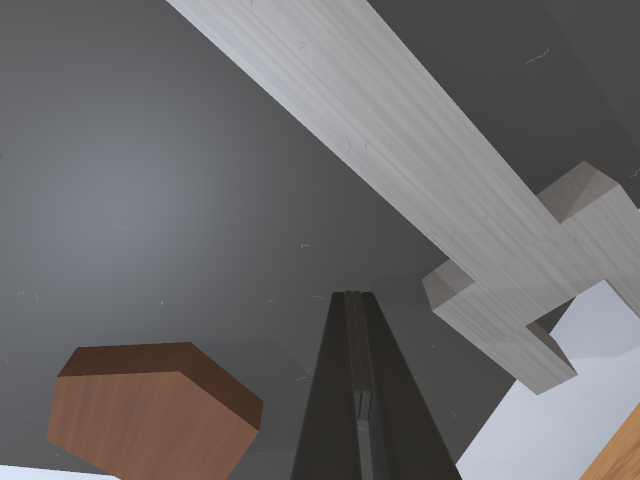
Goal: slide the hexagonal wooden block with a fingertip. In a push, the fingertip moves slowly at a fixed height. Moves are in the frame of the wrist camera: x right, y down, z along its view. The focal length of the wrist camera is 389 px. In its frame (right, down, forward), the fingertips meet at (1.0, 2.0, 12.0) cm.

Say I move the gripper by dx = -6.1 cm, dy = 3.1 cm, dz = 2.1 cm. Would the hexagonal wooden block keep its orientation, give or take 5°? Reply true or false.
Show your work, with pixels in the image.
The push goes from (351, 304) to (177, 381).
In the image, it goes mostly left.
The center of mass is at (157, 420).
The push's line passes above the center of mass.
Pushing left, above the center of mass, turns it counterclockwise.
Answer: false
